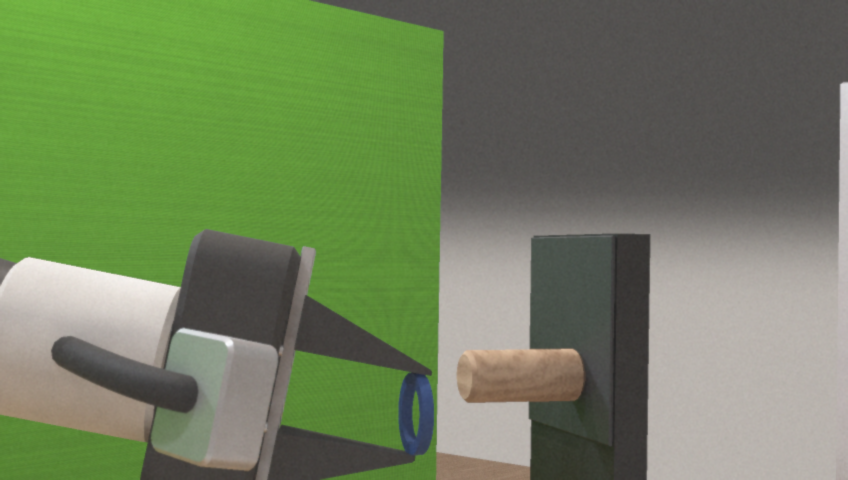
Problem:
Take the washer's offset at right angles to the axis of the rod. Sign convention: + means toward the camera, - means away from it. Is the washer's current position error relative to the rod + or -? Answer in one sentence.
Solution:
The error is +.
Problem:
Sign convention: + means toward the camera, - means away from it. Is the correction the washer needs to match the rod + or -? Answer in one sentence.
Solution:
The correction is -.
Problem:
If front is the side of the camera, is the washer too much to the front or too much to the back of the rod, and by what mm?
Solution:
Too much to the front, 12.2 mm.
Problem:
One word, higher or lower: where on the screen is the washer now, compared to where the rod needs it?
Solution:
lower
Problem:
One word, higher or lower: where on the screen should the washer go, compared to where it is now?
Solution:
higher
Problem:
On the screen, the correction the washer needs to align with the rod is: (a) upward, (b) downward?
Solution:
(a) upward
